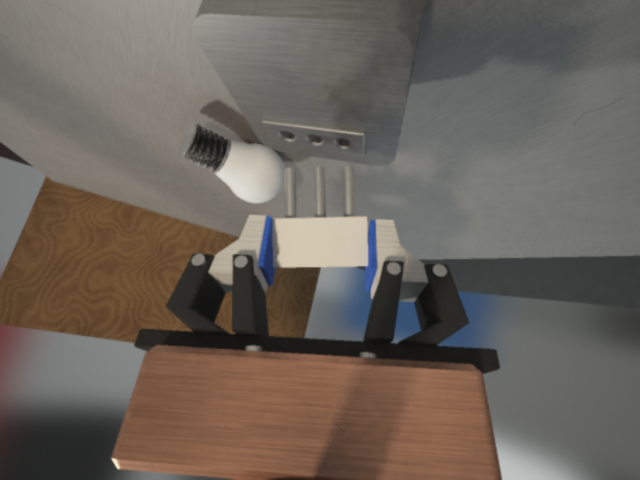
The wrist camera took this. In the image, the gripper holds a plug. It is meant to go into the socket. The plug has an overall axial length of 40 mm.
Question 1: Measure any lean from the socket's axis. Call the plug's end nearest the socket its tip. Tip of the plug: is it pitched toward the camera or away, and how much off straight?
Toward, 9°

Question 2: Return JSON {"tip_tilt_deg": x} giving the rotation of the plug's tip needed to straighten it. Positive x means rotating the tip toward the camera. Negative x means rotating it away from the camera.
{"tip_tilt_deg": -9}

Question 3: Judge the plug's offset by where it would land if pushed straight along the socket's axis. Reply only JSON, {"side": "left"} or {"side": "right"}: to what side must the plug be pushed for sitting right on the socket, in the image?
{"side": "left"}

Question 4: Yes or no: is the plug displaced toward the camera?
No

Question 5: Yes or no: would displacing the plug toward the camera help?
Yes

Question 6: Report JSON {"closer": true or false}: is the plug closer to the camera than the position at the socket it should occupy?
{"closer": false}

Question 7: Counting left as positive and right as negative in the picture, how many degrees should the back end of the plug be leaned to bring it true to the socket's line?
15°
